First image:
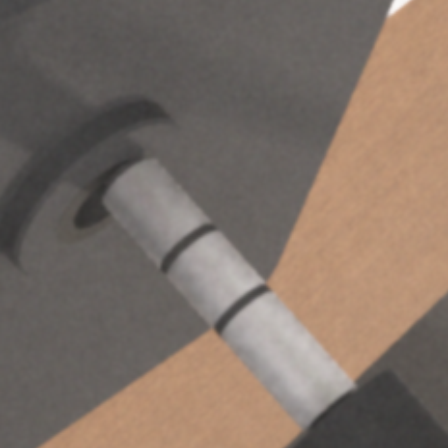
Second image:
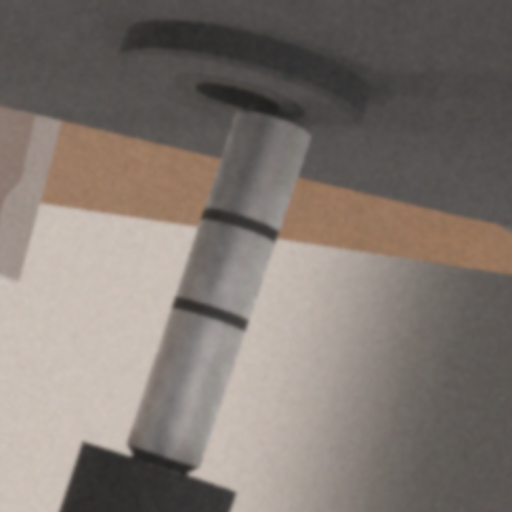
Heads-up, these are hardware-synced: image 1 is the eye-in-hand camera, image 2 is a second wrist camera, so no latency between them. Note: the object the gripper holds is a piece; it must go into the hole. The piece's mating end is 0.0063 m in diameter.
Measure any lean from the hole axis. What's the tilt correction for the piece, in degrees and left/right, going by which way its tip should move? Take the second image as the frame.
3° left
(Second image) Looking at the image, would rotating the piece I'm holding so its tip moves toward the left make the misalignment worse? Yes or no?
No
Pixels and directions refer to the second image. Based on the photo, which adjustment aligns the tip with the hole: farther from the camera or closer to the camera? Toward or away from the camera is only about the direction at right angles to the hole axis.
Closer
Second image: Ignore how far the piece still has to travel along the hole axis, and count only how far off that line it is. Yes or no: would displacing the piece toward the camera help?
Yes
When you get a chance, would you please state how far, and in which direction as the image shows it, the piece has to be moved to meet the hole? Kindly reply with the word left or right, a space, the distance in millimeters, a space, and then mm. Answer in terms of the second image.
left 3 mm
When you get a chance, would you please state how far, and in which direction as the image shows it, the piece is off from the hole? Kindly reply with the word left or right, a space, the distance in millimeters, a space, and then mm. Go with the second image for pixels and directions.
right 3 mm
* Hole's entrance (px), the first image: (102, 201)
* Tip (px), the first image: (123, 175)
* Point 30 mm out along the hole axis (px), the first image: (319, 432)
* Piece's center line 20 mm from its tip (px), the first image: (265, 335)
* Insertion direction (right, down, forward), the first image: [-0.68, -0.72, 0.13]
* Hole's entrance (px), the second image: (237, 96)
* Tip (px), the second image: (277, 114)
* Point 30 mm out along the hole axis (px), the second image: (138, 458)
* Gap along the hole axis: 0 mm
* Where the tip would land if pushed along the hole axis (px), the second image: (277, 111)
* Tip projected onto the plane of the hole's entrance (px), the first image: (121, 173)
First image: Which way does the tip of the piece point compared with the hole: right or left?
Right
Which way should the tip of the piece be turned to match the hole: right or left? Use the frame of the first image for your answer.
Left
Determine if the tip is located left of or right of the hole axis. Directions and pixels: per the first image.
Right
